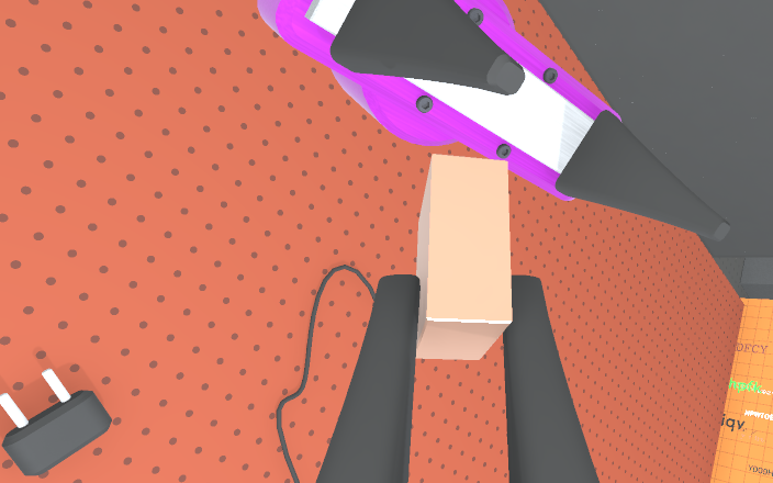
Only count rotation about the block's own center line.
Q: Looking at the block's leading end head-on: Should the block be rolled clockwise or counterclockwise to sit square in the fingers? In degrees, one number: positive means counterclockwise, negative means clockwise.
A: -8
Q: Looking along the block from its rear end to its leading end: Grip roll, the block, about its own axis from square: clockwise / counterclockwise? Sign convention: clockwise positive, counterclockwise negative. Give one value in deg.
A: +8
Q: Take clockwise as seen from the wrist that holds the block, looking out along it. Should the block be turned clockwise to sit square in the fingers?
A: No
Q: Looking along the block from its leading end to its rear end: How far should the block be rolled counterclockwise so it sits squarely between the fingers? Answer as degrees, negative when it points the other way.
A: -8
